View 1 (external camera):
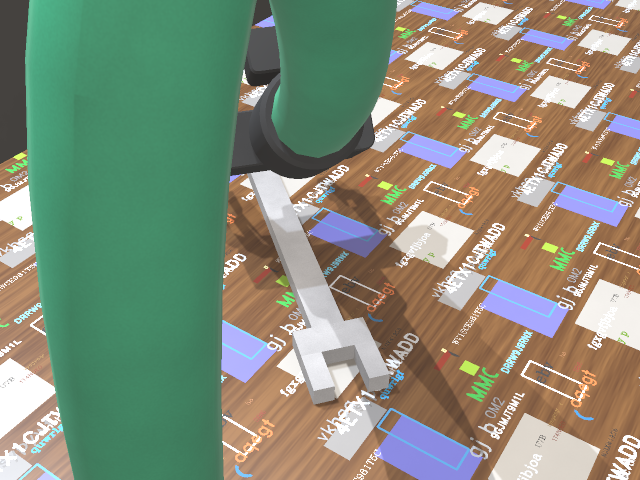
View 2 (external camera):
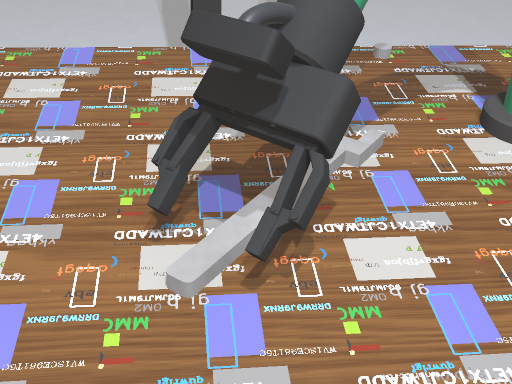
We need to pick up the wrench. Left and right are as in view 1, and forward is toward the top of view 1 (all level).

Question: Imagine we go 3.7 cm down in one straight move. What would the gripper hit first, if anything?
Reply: The table
